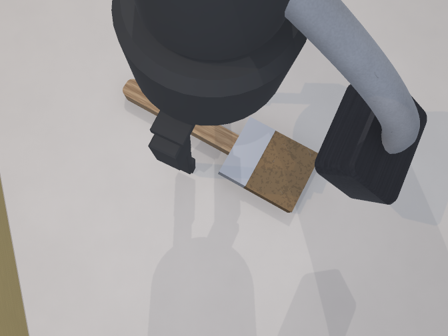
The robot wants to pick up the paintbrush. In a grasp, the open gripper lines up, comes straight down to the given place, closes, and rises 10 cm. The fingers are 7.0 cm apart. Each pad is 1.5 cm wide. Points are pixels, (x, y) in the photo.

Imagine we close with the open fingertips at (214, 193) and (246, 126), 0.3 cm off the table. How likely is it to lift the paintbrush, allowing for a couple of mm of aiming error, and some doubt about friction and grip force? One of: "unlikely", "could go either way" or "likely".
unlikely
